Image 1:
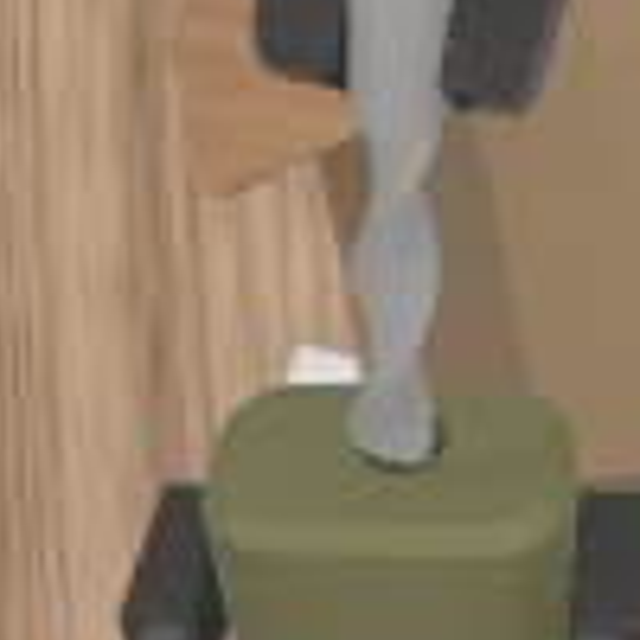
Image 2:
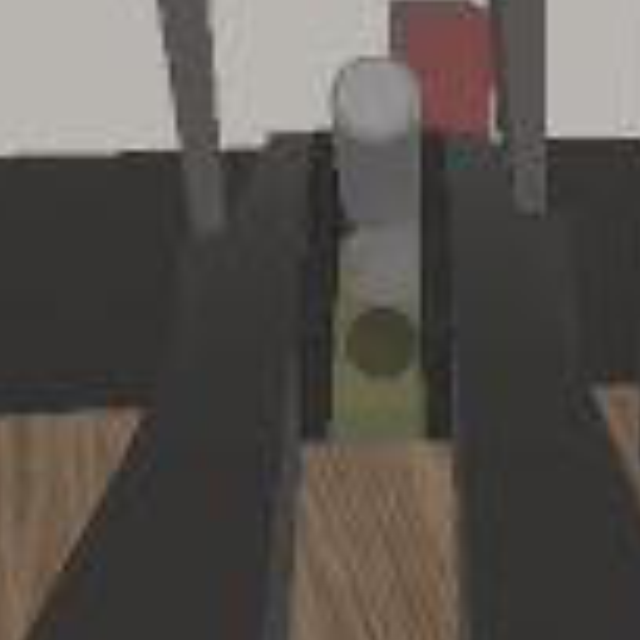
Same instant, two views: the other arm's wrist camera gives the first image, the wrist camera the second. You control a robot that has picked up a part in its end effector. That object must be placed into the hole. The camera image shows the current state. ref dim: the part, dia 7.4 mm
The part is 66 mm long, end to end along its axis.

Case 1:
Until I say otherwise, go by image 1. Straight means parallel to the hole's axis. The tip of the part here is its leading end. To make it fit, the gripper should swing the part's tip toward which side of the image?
Right
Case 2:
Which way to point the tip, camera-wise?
Toward the camera.
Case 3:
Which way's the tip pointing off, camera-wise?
Away from the camera.
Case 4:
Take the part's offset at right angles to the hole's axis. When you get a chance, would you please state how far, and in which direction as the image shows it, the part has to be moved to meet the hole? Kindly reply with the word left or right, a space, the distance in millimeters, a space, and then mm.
right 1.3 mm
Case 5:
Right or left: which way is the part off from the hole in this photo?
It's off to the left.
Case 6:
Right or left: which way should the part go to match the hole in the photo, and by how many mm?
Right, 1.3 mm
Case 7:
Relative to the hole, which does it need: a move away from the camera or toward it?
away
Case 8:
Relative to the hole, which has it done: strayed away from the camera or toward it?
toward
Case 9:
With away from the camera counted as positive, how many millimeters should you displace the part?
5.3 mm
